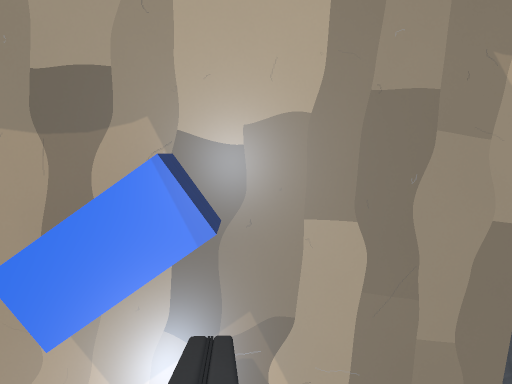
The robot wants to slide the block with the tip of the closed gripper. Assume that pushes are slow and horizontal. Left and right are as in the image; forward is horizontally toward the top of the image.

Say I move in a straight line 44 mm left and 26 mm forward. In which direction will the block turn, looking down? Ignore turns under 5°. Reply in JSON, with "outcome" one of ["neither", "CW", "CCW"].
{"outcome": "CW"}
